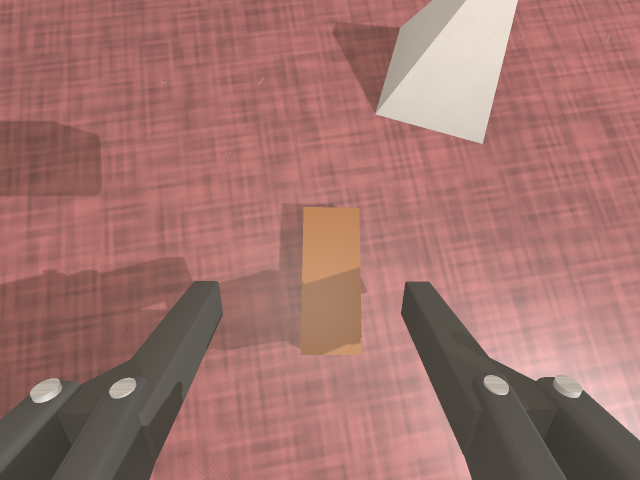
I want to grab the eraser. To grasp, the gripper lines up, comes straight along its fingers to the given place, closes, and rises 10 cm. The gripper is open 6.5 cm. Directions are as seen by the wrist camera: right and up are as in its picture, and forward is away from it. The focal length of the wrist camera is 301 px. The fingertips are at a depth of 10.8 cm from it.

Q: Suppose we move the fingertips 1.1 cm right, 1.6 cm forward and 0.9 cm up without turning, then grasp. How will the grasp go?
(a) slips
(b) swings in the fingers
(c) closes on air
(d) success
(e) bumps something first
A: d

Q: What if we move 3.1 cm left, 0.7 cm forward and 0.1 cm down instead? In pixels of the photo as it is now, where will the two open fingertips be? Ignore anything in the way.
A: (145, 297) and (318, 297)

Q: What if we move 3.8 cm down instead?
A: (220, 406) and (402, 404)

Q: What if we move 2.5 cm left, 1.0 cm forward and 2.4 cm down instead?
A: (163, 356) and (331, 355)
